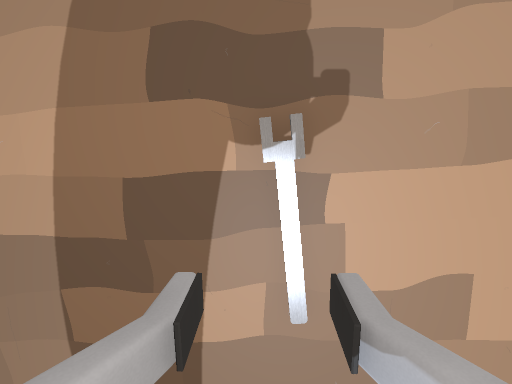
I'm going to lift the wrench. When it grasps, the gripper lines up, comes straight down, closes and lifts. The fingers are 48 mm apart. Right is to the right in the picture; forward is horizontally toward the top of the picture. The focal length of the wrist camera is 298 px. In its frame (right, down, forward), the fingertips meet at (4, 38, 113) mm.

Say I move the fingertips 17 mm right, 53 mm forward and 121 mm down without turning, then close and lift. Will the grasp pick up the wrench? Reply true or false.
true

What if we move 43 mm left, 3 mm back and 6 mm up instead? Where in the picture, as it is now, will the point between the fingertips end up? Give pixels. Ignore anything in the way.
(147, 305)

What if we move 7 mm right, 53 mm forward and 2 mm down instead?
(288, 151)

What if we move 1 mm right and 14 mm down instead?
(267, 274)
